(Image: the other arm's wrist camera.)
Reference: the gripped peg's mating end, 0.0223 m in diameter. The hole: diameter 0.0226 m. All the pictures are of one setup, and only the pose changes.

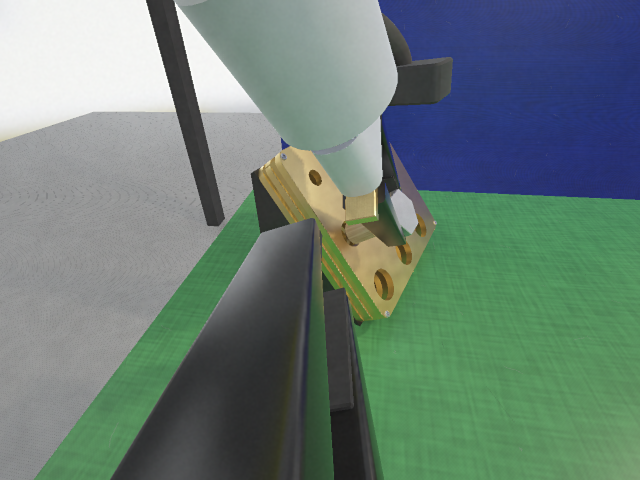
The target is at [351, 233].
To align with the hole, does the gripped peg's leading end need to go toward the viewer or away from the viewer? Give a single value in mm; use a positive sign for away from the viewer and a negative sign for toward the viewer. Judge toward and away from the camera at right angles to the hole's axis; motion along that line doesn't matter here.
-0.1
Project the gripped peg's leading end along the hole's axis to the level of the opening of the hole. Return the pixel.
[351, 233]
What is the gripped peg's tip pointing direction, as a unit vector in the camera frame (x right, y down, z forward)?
[-0.68, 0.29, 0.67]
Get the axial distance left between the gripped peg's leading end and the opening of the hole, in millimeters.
2.6 mm

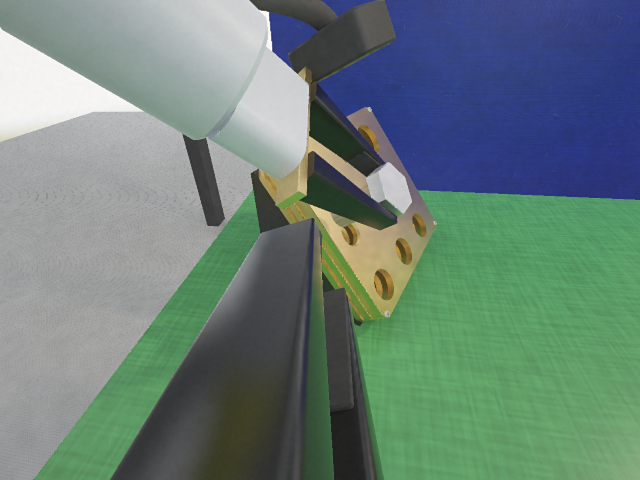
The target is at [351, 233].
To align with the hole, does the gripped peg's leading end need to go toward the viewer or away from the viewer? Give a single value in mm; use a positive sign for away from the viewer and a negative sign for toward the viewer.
28.8
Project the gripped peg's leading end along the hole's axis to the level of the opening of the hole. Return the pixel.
[324, 221]
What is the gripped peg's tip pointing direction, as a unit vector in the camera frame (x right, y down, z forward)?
[-0.67, 0.29, 0.69]
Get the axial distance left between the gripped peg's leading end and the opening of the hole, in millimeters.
19.3 mm

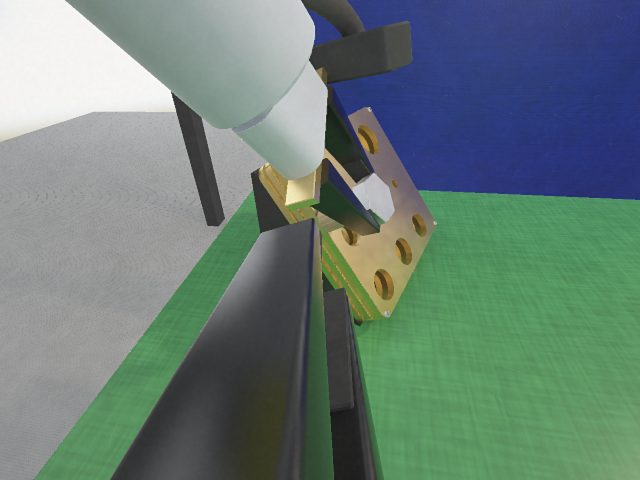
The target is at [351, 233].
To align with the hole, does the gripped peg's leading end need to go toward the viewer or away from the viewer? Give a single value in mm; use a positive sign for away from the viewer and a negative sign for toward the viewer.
27.6
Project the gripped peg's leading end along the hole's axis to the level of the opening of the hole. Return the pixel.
[324, 220]
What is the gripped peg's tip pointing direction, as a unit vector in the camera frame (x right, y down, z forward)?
[-0.71, 0.26, 0.66]
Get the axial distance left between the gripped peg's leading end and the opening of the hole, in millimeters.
2.6 mm

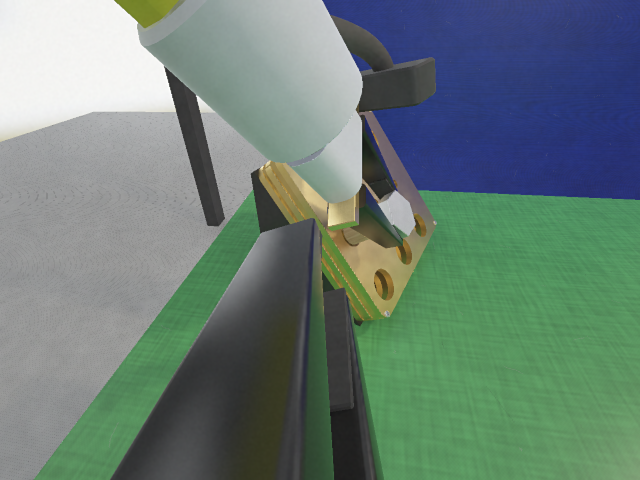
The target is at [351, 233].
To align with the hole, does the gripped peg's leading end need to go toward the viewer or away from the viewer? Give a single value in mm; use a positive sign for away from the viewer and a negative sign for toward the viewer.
-0.1
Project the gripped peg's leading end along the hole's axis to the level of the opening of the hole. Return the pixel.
[351, 233]
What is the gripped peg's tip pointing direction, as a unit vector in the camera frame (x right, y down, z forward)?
[-0.67, 0.28, 0.69]
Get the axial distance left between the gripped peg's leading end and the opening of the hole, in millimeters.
0.2 mm

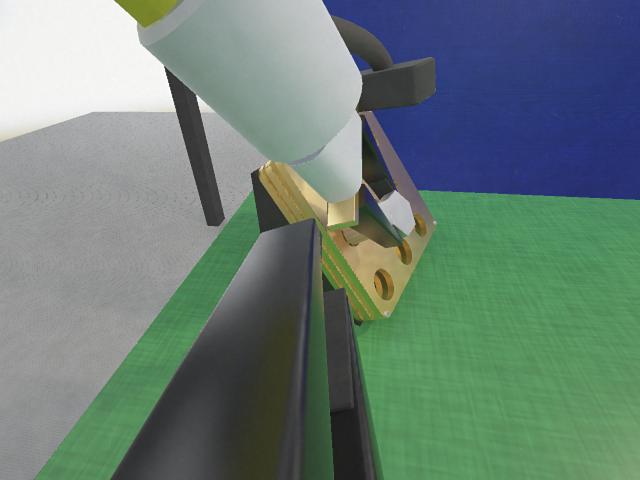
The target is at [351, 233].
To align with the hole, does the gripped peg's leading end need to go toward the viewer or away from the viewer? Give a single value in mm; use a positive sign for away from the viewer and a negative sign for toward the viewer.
0.0
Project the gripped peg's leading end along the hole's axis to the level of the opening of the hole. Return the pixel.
[351, 233]
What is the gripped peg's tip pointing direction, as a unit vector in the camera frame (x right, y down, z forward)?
[-0.67, 0.29, 0.69]
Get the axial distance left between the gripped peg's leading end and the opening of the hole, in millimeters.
0.2 mm

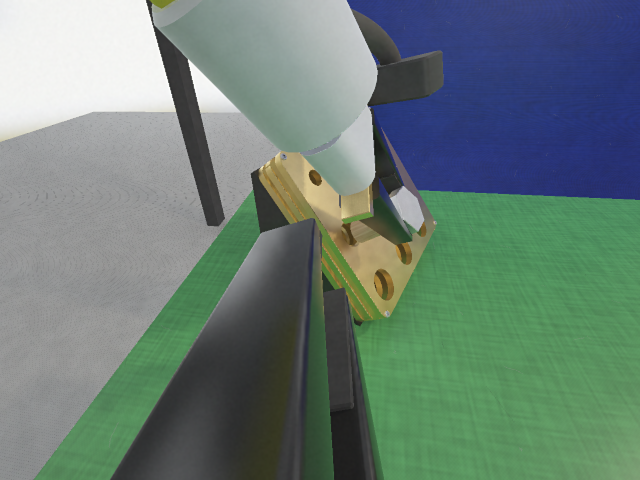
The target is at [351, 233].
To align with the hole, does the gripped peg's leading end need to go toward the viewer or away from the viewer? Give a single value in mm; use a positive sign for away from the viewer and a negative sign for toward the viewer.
-1.9
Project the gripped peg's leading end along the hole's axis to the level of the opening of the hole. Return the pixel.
[352, 233]
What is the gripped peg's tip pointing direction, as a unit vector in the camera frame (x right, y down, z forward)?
[-0.67, 0.32, 0.67]
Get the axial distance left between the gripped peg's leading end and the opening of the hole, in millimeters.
7.3 mm

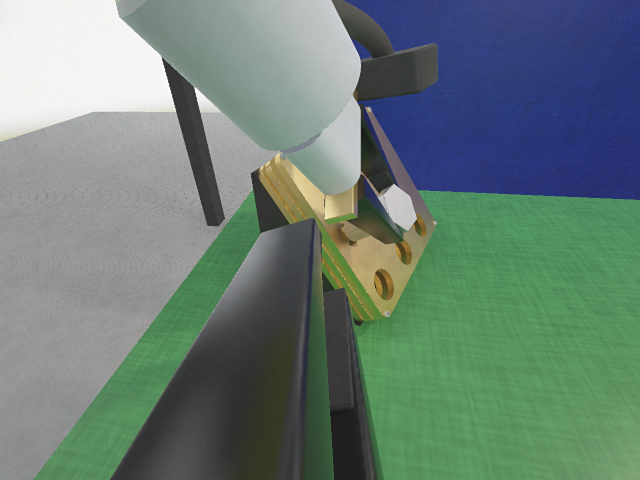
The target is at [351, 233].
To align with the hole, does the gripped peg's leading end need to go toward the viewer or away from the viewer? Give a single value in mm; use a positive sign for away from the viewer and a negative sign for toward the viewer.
3.6
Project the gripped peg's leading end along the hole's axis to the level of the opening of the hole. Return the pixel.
[348, 231]
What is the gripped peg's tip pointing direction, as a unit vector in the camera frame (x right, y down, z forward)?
[-0.60, 0.30, 0.75]
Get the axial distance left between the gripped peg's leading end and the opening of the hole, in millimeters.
5.9 mm

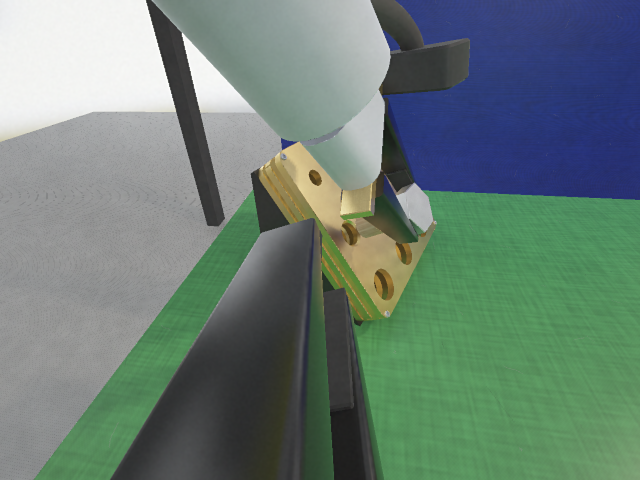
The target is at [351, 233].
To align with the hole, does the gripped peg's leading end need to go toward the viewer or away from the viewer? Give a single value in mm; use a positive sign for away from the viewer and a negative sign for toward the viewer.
2.5
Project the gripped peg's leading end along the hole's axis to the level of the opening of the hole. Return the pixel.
[348, 232]
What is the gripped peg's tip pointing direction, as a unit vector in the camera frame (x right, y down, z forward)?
[-0.67, 0.22, 0.71]
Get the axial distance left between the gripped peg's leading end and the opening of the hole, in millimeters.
18.4 mm
